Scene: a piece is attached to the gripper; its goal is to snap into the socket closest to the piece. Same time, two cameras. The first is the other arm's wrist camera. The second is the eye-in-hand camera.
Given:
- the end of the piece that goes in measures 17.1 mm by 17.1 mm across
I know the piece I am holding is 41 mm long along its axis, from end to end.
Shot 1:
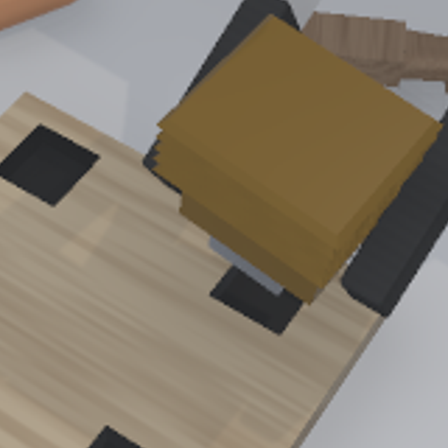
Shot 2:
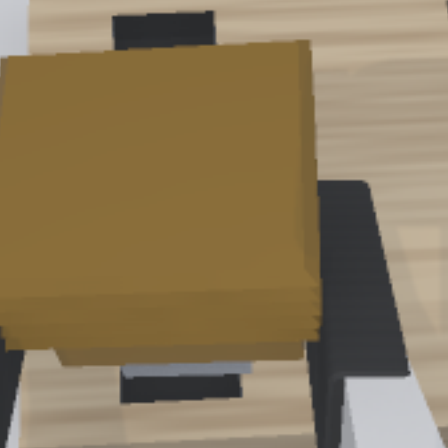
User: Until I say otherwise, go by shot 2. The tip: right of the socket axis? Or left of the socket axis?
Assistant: Right
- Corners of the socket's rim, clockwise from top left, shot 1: (252, 238), (323, 277), (280, 336), (208, 295)
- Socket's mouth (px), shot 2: (179, 344)
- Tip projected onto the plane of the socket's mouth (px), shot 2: (191, 354)
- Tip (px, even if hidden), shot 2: (190, 320)
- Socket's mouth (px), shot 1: (265, 286)
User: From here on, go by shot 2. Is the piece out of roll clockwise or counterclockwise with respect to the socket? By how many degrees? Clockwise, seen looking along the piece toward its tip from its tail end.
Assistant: Clockwise, 4 deg
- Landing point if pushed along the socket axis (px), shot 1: (262, 276)
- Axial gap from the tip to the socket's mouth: 11.6 mm
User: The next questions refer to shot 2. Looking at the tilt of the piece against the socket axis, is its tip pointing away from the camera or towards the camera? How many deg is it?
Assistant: Towards, 2 deg
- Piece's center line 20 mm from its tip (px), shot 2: (171, 249)
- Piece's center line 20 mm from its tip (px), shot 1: (283, 189)
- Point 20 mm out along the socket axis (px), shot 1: (274, 228)
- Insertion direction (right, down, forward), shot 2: [0.00, 0.50, 0.87]
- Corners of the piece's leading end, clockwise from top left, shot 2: (134, 271), (249, 266), (249, 373), (129, 376)
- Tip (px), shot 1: (267, 244)
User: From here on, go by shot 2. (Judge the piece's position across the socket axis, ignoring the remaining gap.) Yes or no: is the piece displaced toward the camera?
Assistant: Yes
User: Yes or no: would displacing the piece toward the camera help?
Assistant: No
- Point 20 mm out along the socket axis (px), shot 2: (175, 284)
